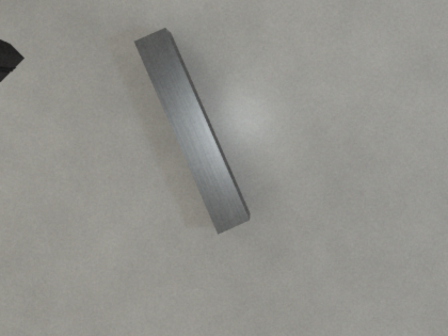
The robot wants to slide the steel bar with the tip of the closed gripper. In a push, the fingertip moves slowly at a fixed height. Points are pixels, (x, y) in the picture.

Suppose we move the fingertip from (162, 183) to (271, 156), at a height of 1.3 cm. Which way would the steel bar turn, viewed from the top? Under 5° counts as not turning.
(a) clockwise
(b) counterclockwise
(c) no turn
b
